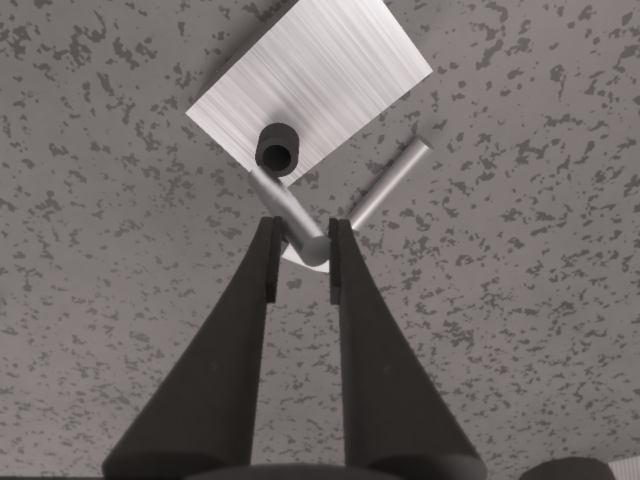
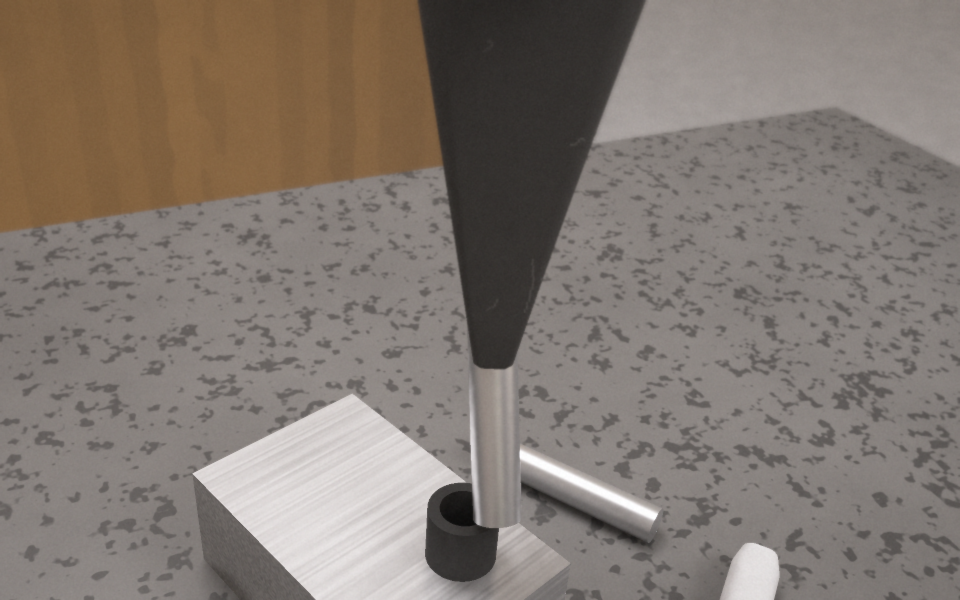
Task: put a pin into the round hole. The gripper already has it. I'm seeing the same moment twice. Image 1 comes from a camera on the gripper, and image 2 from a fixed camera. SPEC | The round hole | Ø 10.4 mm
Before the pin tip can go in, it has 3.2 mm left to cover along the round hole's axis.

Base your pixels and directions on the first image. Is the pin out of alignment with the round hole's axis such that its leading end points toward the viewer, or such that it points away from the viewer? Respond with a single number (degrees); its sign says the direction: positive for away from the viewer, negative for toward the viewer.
9.3
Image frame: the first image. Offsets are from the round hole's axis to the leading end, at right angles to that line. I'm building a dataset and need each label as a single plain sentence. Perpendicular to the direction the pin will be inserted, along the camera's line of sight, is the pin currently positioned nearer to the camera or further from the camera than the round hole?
It is positioned further from the camera.
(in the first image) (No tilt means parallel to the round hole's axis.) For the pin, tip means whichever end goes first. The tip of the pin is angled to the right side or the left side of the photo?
It is angled to the left side.
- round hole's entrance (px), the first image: (276, 158)
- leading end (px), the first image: (260, 178)
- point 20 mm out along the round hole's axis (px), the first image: (272, 185)
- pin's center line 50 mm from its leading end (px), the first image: (314, 247)
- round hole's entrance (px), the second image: (464, 508)
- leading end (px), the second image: (497, 518)
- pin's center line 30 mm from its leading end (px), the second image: (493, 375)
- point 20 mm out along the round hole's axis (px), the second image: (469, 435)
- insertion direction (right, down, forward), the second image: [-0.06, 0.84, 0.54]
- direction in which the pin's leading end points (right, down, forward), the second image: [0.03, 0.98, 0.18]
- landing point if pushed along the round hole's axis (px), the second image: (496, 529)
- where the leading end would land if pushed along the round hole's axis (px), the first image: (261, 174)
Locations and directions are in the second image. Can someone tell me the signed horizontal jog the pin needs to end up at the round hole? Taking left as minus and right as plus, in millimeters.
-7.0 mm
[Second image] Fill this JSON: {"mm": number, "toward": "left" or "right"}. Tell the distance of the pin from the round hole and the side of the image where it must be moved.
{"mm": 7.0, "toward": "left"}
